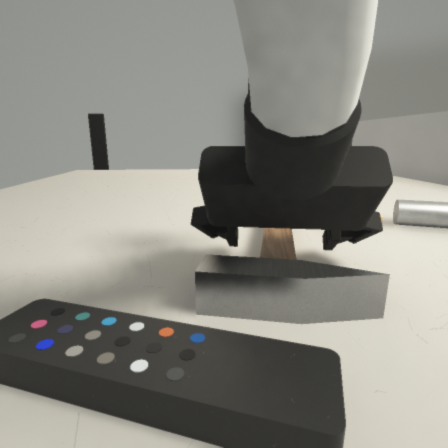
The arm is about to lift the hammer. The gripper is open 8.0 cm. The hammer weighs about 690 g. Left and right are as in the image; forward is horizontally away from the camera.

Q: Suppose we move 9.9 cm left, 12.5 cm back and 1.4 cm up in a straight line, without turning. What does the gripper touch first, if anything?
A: The hammer
